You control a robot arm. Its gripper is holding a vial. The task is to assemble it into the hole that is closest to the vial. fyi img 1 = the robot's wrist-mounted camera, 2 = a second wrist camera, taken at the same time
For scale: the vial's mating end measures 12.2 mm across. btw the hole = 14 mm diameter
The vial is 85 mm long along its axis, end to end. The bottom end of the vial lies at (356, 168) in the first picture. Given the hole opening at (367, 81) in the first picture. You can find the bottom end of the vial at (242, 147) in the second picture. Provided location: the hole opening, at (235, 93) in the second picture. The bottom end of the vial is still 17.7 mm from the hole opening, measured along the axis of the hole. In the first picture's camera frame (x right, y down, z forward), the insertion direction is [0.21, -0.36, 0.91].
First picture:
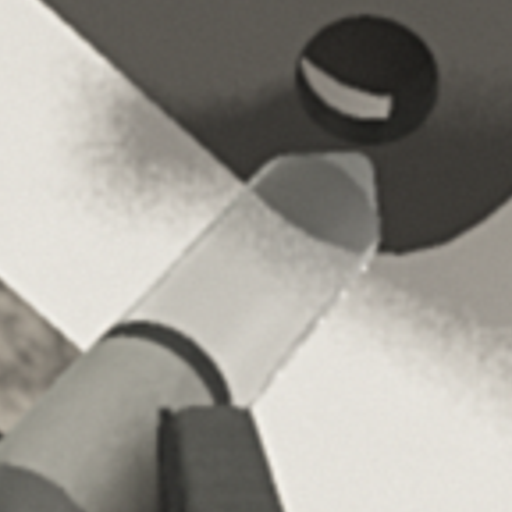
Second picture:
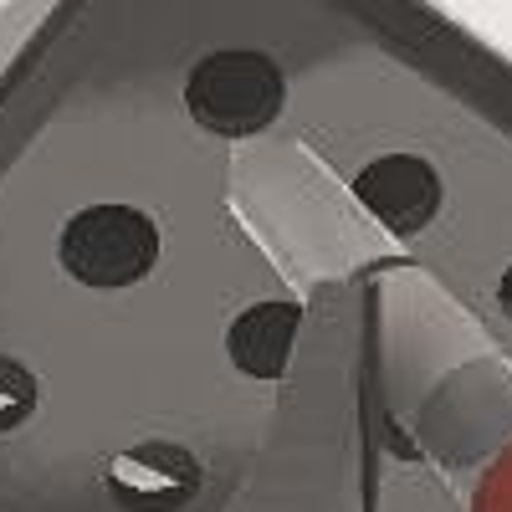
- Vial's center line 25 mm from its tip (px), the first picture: (247, 292)
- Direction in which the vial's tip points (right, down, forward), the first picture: [0.49, -0.33, 0.81]
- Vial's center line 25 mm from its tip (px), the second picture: (318, 234)
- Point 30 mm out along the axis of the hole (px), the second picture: (251, 198)
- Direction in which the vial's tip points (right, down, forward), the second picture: [-0.49, -0.31, 0.82]
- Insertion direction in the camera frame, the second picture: [-0.21, -0.36, 0.91]
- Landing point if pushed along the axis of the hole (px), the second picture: (233, 88)
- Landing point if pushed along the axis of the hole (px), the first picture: (369, 87)
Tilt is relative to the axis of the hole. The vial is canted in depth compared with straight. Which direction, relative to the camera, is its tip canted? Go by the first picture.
Toward the camera
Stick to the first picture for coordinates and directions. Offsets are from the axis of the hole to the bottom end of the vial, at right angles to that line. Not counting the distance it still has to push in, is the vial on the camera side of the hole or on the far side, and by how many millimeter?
On the far side, 0.7 mm.
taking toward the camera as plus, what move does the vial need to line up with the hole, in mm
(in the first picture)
+0.7 mm
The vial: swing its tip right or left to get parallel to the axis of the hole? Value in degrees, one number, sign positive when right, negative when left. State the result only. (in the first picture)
-17
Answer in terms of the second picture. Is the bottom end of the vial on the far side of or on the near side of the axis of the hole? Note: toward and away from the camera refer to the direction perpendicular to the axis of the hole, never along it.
Near side
